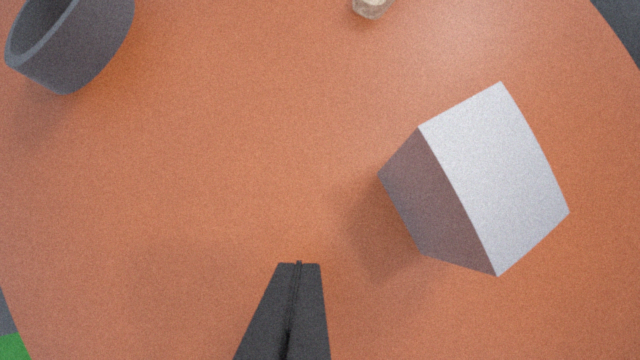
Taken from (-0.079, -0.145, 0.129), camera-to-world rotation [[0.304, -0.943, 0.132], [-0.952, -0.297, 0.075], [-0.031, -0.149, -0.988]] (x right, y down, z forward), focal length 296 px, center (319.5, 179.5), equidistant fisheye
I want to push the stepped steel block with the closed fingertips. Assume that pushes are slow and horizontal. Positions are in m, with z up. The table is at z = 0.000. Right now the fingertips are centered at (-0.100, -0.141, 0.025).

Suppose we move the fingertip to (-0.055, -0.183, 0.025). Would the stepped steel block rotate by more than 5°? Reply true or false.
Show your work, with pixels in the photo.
The push goes from (300, 278) to (446, 191).
In the photo, it goes mostly right.
The center of mass is at (466, 179).
The push's line passes through the center of mass.
Pushing right, through the center of mass, slides it with almost no turn.
Answer: false

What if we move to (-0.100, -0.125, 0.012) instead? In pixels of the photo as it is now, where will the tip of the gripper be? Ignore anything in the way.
(266, 259)

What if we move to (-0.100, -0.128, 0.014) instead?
(271, 262)

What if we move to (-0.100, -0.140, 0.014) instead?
(300, 272)

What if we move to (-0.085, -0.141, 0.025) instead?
(312, 238)

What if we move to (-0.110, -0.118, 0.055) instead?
(196, 299)
